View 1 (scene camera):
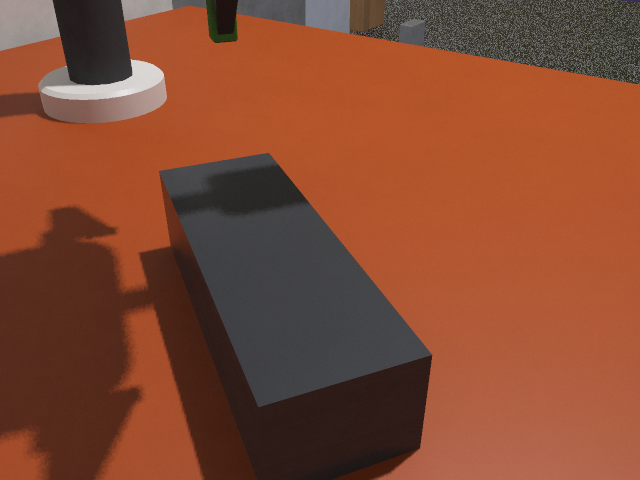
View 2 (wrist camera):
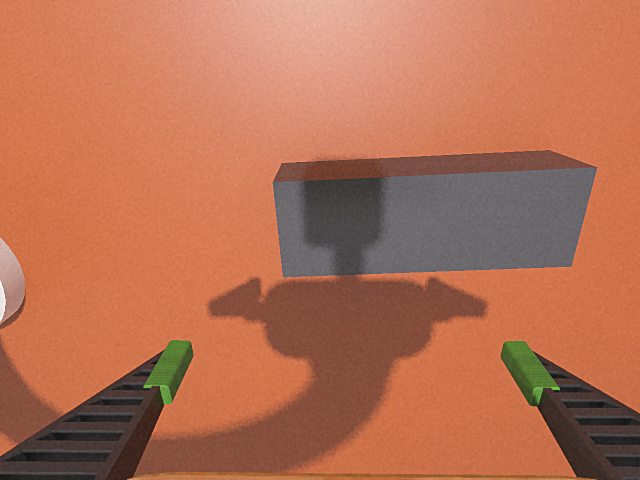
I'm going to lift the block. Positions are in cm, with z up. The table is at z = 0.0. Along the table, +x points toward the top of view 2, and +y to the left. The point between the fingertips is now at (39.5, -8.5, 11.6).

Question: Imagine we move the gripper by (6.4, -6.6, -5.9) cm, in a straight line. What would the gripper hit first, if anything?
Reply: Nothing

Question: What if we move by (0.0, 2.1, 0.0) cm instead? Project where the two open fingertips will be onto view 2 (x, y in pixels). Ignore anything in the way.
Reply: (129, 347) and (436, 348)

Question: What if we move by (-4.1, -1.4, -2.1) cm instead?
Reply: (255, 392) and (492, 393)

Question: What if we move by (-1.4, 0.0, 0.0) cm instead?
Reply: (199, 381) and (492, 383)

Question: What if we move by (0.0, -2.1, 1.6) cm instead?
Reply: (246, 387) and (600, 389)
